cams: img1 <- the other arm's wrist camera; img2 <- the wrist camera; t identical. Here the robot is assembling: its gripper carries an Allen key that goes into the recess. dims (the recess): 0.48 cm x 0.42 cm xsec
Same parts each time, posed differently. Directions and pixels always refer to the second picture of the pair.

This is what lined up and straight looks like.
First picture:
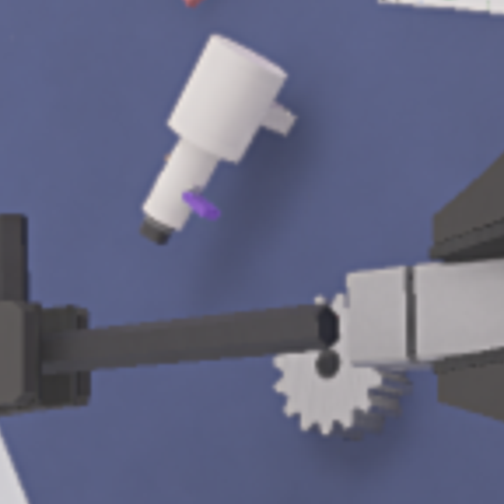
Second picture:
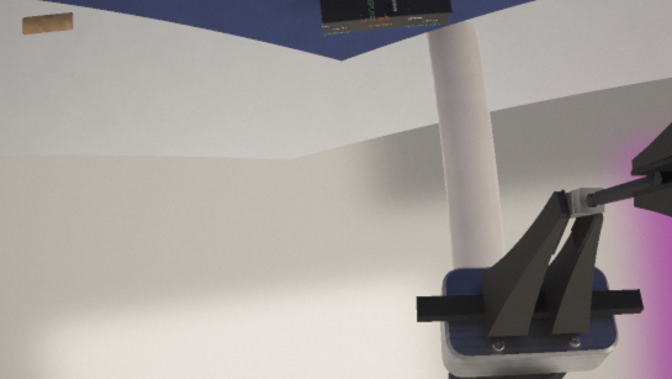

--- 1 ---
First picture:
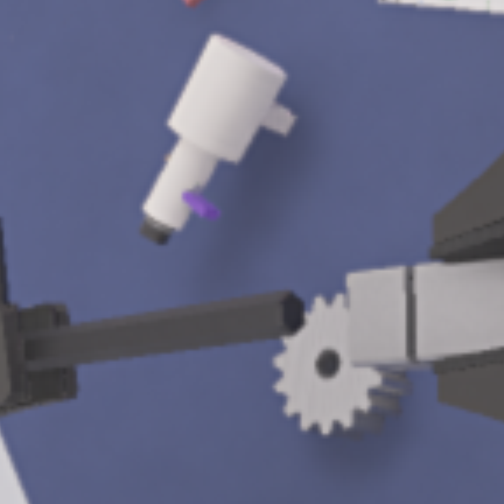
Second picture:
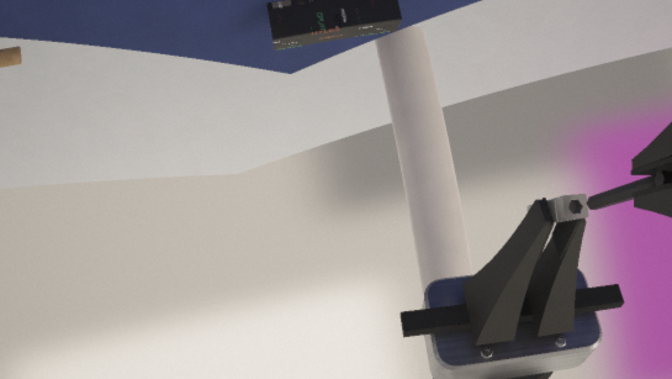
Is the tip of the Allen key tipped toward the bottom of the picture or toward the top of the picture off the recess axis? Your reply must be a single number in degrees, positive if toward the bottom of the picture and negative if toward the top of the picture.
2

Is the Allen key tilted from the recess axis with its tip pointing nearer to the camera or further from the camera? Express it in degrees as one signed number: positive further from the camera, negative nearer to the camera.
1

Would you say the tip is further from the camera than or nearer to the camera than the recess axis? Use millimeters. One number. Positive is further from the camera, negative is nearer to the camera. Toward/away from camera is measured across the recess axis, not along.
2

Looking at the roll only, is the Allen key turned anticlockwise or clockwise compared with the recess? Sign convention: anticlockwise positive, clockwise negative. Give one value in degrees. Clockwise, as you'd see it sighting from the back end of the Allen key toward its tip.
-5
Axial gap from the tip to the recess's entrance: 9 mm

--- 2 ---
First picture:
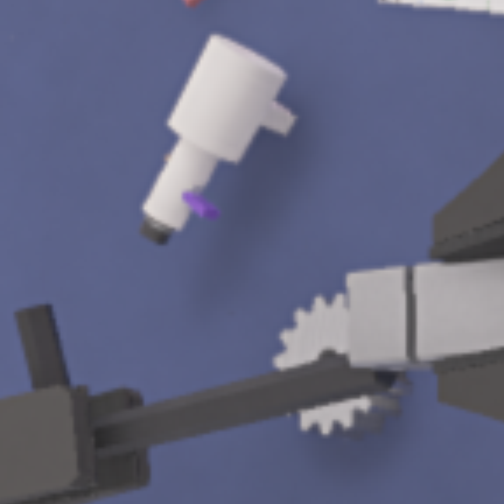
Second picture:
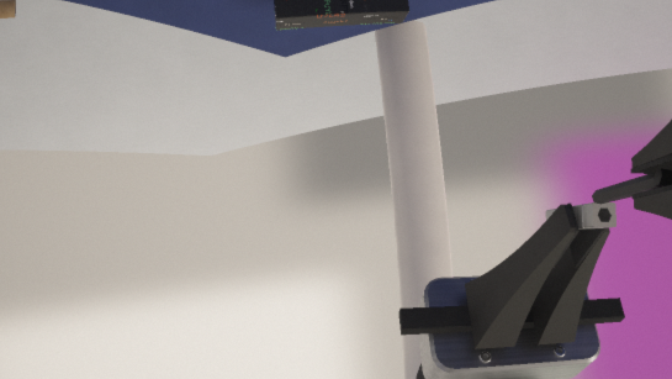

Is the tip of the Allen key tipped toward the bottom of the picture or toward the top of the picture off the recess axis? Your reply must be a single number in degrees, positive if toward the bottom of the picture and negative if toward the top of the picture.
2

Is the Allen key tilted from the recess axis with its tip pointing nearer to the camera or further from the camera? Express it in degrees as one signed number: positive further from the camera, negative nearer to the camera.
8

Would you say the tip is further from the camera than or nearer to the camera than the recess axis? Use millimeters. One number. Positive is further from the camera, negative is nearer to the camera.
-3

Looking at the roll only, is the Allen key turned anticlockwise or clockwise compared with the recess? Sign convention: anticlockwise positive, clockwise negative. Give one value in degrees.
-11
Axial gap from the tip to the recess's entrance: 3 mm
